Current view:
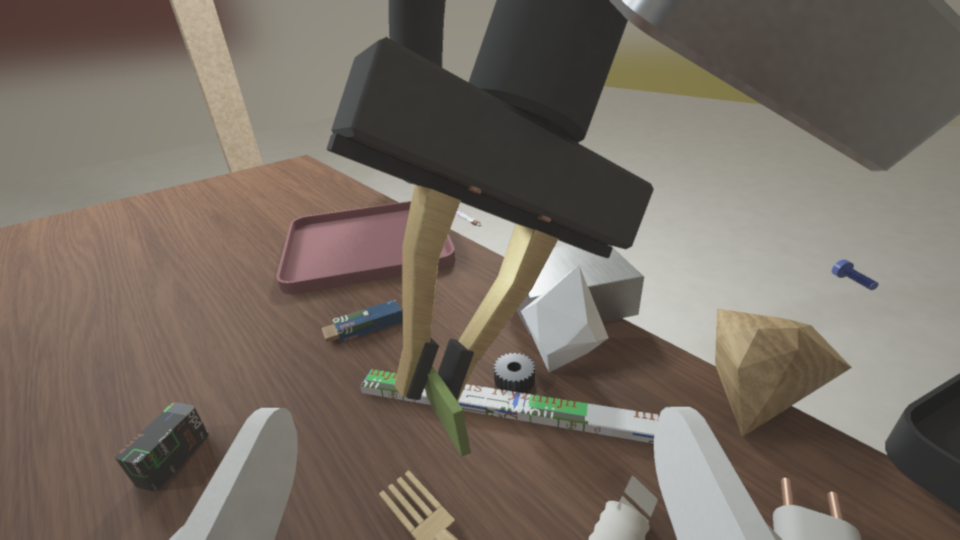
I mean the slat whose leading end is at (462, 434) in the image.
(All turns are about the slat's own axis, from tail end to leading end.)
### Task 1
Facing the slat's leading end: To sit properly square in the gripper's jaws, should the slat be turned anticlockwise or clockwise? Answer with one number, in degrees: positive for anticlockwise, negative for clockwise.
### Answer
-31
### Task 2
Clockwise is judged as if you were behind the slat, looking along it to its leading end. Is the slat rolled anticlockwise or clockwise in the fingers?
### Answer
clockwise
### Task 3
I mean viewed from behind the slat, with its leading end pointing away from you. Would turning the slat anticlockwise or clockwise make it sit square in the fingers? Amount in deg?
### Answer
anticlockwise, 31 degrees
